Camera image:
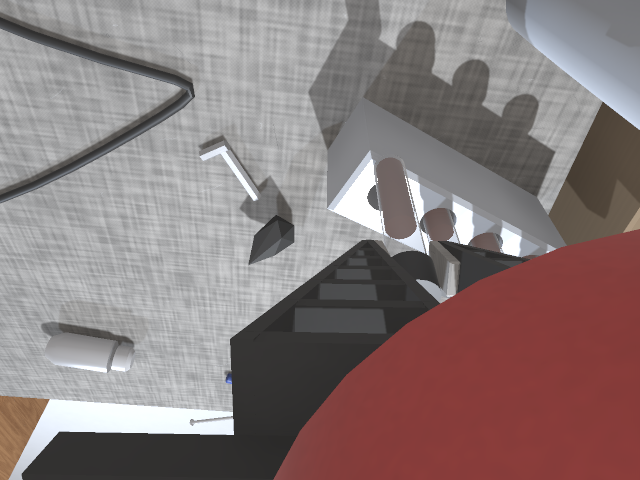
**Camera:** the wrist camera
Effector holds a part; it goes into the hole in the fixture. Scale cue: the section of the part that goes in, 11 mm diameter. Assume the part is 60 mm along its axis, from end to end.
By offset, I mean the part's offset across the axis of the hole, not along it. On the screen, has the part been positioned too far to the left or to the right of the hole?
It has been positioned too far to the right.
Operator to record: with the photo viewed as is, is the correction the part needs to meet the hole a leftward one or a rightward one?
Leftward
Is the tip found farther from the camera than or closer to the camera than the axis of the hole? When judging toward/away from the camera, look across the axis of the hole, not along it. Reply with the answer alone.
Closer
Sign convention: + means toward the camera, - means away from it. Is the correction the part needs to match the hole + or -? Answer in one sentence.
The correction is -.
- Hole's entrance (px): [386, 196]
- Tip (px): [388, 166]
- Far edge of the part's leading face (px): [390, 177]
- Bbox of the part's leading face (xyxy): [374, 154, 402, 178]
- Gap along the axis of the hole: 0 mm
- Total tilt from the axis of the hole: 0.0 degrees
